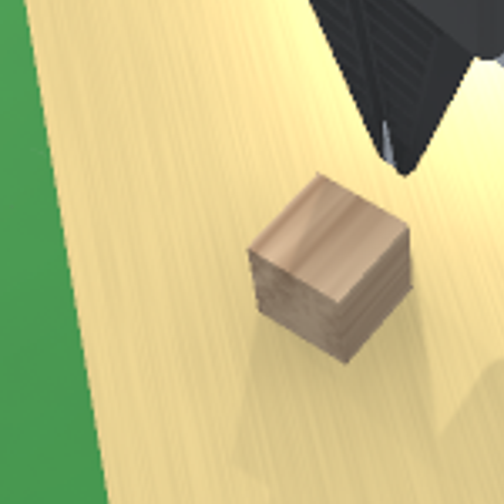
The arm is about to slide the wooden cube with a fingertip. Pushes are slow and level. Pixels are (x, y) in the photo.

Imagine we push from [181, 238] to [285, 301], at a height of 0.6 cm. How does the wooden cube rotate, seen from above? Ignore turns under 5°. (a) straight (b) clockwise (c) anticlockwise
c
